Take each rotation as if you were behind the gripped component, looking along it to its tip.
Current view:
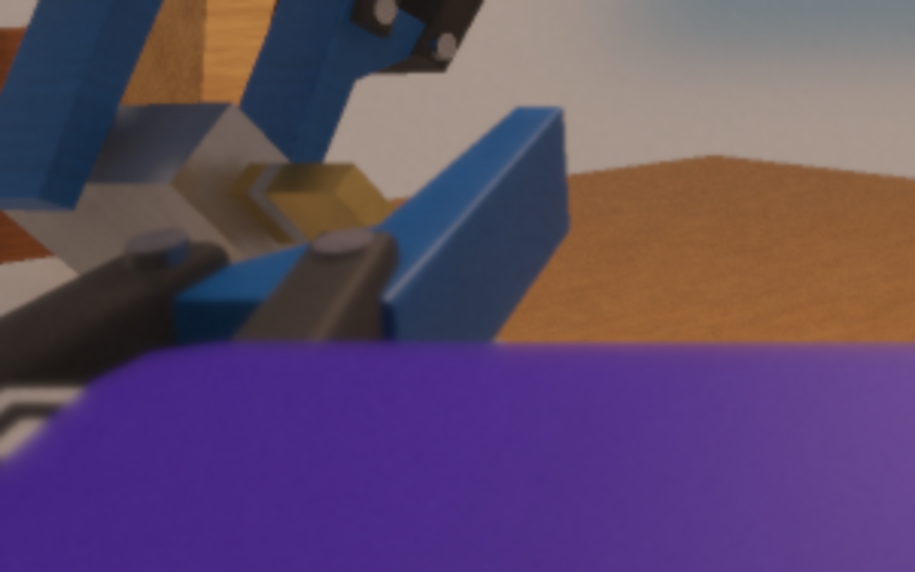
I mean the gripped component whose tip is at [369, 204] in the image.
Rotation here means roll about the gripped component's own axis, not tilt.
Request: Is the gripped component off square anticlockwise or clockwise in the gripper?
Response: anticlockwise
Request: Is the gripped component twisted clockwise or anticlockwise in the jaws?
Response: anticlockwise
